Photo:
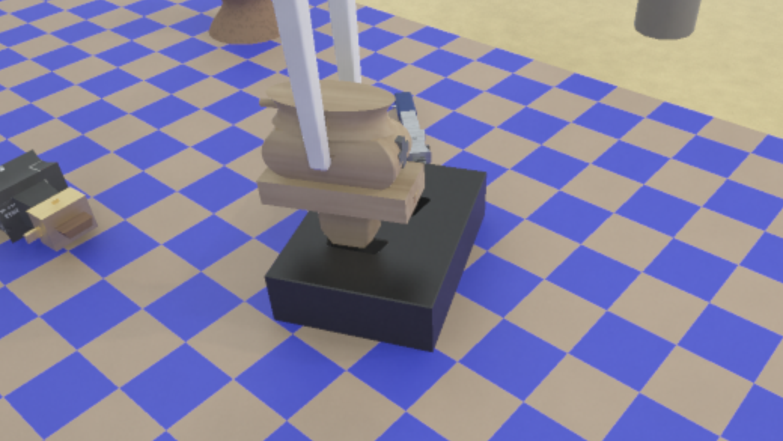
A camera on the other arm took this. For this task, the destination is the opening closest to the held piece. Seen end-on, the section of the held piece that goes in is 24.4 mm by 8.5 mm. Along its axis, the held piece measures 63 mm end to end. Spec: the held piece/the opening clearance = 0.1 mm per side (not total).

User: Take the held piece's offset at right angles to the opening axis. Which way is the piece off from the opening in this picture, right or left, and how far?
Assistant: Left, 1.8 mm
